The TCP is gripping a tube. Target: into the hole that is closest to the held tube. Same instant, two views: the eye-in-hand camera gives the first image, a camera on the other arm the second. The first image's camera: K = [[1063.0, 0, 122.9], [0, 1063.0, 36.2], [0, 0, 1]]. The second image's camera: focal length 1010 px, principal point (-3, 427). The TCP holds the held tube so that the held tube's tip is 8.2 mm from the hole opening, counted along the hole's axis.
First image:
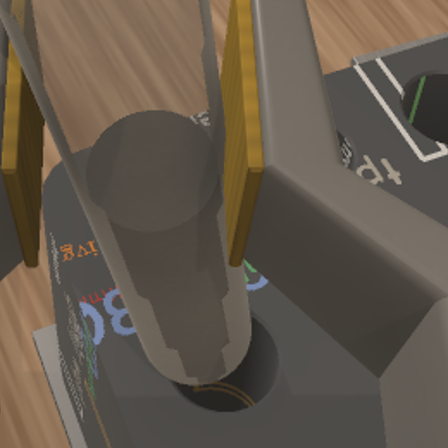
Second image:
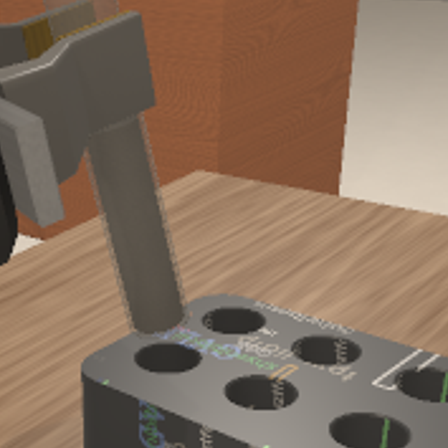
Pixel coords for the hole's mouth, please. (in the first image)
(222, 356)
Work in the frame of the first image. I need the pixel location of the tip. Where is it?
(196, 330)
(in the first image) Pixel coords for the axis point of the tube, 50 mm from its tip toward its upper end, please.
(160, 199)
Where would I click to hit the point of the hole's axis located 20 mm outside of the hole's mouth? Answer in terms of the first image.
(230, 292)
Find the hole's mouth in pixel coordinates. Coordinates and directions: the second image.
(167, 357)
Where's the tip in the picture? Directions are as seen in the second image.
(160, 325)
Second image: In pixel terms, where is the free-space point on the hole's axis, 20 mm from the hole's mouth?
(168, 292)
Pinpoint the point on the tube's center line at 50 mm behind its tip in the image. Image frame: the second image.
(117, 154)
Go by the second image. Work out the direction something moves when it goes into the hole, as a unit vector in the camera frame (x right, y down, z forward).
[0.07, 0.85, 0.51]
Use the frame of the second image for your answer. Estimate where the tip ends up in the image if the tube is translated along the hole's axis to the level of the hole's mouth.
(159, 351)
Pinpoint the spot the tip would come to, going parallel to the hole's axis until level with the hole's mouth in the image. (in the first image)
(194, 355)
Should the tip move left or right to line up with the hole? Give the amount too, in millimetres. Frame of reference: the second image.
Right, 2 mm
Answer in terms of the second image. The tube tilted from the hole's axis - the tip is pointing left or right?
Right
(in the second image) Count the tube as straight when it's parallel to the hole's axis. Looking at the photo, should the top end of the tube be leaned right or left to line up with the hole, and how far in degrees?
Right, 13°
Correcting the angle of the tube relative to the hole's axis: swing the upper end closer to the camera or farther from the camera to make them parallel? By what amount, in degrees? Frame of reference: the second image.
Closer, 1°
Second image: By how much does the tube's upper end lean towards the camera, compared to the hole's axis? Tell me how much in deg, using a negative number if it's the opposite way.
-1
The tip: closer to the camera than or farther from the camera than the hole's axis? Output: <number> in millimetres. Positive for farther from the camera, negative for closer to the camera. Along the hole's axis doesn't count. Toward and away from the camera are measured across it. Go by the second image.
4
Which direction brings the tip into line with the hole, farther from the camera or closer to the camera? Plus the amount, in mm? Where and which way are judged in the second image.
Closer, 4 mm
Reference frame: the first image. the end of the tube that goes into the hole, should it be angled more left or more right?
left
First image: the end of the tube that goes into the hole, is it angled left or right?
right
